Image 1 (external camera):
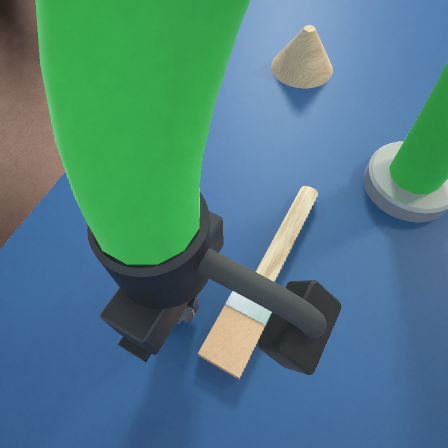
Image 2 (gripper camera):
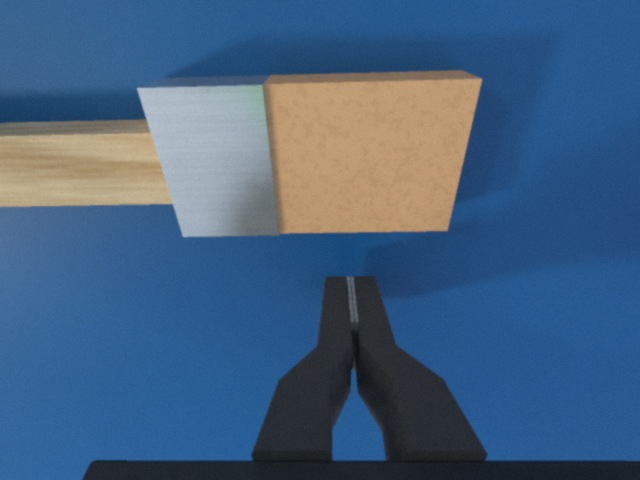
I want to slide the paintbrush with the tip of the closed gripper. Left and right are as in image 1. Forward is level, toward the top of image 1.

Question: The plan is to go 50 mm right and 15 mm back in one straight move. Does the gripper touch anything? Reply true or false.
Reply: true
